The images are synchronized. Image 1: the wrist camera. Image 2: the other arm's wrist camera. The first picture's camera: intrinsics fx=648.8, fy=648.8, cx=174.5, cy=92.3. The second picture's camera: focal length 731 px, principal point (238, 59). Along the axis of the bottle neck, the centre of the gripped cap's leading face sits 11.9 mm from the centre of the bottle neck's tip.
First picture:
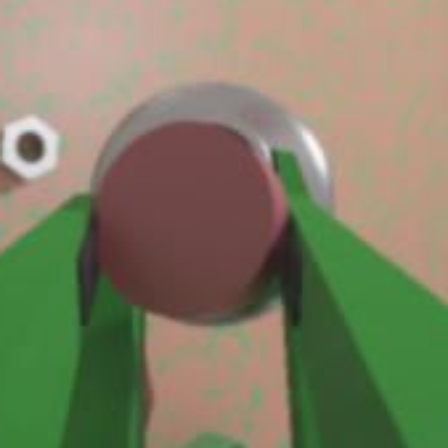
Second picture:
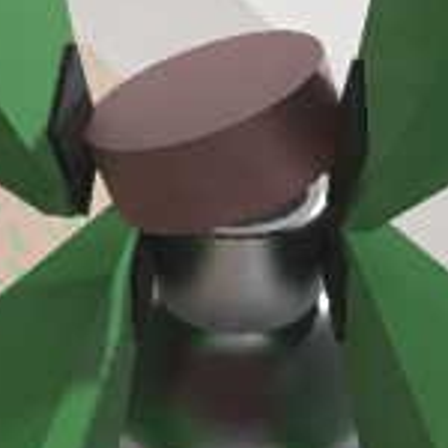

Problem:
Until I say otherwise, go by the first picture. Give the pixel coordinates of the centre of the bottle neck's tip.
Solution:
(207, 173)
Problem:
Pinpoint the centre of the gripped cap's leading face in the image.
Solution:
(202, 224)
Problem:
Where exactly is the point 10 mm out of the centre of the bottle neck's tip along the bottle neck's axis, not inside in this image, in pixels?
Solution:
(206, 163)
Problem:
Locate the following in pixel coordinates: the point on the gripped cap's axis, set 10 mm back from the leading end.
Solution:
(183, 216)
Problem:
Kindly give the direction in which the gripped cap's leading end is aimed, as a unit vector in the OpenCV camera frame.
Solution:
[0.38, 0.32, 0.87]
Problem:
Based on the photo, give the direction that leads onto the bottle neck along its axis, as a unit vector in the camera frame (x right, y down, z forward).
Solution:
[0.07, 0.34, 0.94]
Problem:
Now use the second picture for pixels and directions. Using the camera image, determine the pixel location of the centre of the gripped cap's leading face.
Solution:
(230, 160)
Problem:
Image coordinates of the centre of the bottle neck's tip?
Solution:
(238, 186)
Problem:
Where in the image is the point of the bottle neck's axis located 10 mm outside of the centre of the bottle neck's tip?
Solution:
(238, 132)
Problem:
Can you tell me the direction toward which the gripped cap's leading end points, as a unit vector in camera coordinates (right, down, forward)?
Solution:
[0.31, 0.90, 0.32]
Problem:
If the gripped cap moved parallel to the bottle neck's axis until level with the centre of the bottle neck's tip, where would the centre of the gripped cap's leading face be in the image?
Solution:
(230, 230)
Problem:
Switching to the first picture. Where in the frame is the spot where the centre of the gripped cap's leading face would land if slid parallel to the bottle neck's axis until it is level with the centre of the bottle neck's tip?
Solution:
(203, 233)
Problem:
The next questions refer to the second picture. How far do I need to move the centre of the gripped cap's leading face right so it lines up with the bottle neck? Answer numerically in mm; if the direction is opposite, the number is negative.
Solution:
1.4
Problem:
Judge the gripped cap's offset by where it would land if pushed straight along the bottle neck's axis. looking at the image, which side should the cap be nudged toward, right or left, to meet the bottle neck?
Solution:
right
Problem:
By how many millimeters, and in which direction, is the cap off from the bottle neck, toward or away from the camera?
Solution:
12.8 mm toward the camera
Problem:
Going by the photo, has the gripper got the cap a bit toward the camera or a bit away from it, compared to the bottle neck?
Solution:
A bit toward the camera, 12.8 mm.
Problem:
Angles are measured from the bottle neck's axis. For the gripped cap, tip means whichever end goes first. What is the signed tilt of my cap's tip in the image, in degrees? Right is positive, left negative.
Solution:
18°
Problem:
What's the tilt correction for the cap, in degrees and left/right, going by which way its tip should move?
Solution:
18° left
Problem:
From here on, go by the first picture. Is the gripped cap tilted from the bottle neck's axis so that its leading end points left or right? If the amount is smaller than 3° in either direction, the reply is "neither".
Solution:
right
